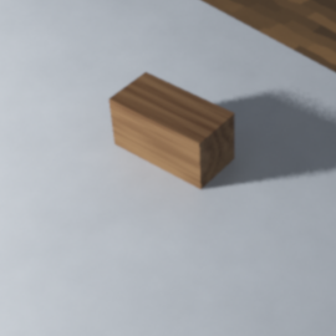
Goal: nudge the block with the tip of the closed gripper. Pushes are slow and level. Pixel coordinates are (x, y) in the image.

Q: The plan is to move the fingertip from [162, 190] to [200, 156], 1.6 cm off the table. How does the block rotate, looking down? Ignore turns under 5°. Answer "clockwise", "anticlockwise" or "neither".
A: anticlockwise
